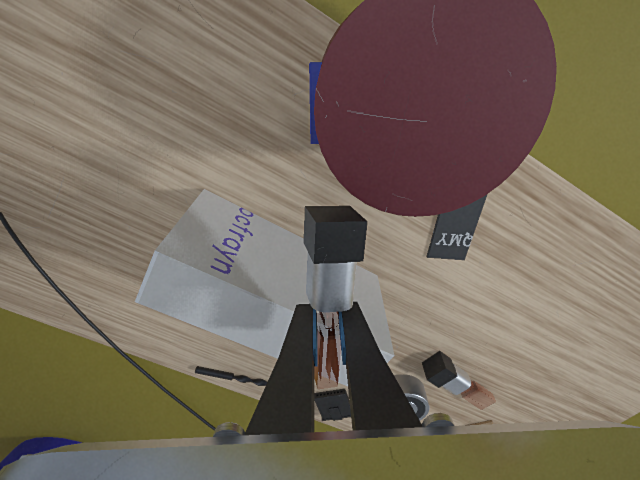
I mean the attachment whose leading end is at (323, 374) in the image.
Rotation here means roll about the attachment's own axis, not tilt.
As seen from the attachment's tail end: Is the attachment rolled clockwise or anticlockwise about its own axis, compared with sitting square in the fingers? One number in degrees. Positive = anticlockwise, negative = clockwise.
12
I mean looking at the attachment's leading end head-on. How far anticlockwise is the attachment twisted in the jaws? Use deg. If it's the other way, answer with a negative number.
-12
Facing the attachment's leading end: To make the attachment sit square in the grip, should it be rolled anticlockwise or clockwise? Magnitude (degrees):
anticlockwise, 12 degrees
